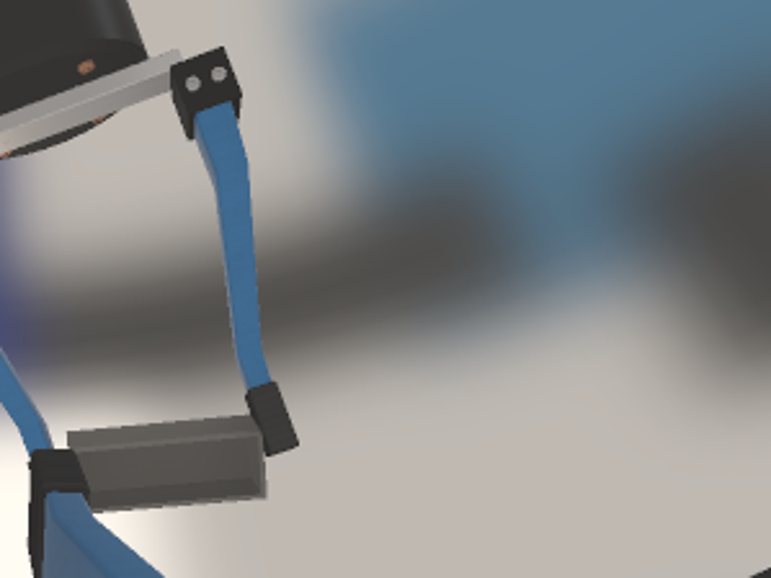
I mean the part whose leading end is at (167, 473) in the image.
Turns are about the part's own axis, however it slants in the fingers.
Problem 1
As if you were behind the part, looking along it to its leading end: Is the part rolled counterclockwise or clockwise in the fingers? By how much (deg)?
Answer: Counterclockwise, 13.6°
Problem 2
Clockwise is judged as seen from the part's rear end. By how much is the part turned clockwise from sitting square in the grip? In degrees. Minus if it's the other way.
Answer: -13.6
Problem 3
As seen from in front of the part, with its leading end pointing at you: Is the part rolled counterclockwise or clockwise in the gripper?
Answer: Clockwise
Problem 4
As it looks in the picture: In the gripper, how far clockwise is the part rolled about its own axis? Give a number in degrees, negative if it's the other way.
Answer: 13.6
